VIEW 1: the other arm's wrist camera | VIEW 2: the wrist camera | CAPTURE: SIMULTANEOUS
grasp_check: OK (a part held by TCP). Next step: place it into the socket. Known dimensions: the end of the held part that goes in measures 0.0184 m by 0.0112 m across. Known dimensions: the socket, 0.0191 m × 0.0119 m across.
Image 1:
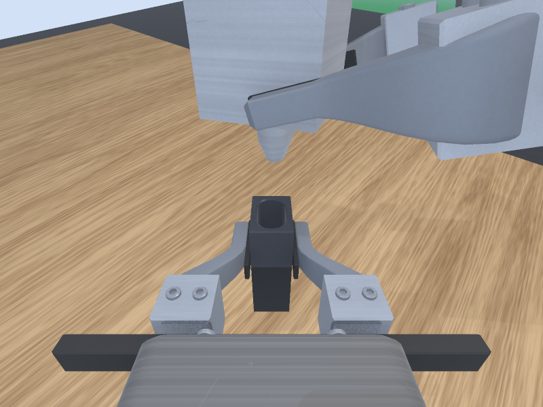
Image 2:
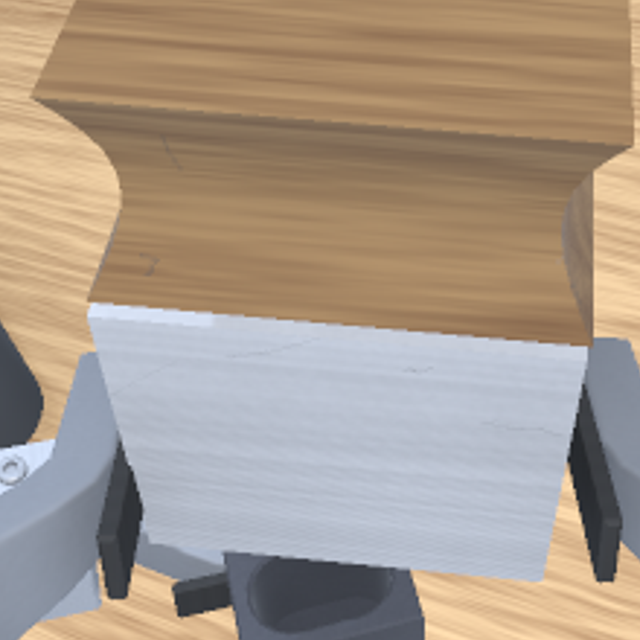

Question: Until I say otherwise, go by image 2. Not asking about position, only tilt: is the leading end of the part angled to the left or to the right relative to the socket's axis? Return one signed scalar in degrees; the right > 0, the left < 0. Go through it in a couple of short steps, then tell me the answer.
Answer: Leading end at (368, 498)
50 mm back along its center line: (364, 210)
If it were straight, that would be at (340, 215)
The difference has a component of 24.4 px to the right
At about 10.92 px/mm, that's 24.4 / 10.92 = 2.2 mm
Its tail end leans asin(2.2 / 50) = 3° that way, so its leading end points to the left
=> -3
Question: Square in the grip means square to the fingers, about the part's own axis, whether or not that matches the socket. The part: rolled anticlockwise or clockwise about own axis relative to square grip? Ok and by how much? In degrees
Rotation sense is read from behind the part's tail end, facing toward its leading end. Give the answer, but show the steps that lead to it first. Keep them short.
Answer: Across its leading end, its midline runs from (329, 494) to (408, 502)
Square in the fingers, that would run from (328, 499) to (408, 496)
So it's rolled about 8° clockwise
=> Clockwise, 8 deg
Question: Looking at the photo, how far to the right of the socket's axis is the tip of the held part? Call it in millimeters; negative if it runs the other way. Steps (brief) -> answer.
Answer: Leading end at (368, 498), socket at (320, 582)
Gap along the axis ≈ 21.6 mm
Pushed straight in, it lands at (377, 580)
Its miss has a component of 55.8 px to the right
Scale that way ≈ 7.42 px/mm
Offset = 55.8 / 7.42 = 7.5 mm
=> 7.5
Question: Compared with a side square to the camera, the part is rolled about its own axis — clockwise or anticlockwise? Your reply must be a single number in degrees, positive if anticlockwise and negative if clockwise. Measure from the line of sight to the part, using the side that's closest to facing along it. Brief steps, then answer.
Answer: Across its leading end, its midline runs from (329, 494) to (408, 502)
Square to the camera, that would run from (328, 499) to (408, 497)
So it's rolled about 8° clockwise
=> -8
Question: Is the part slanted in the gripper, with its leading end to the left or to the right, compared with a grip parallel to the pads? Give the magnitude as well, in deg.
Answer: 0 deg
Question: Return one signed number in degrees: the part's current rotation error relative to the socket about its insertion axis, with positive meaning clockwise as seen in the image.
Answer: 21
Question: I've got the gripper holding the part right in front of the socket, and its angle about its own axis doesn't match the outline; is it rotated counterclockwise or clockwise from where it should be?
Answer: It's rotated 21° clockwise from where it should be.
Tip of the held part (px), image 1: (276, 156)
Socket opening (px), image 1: (271, 212)
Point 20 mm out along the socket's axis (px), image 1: (271, 169)
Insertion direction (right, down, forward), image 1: [0.00, 0.81, 0.59]
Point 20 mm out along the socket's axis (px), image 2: (307, 506)
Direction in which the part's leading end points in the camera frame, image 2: [-0.02, 0.67, 0.74]
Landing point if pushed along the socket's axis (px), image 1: (275, 201)
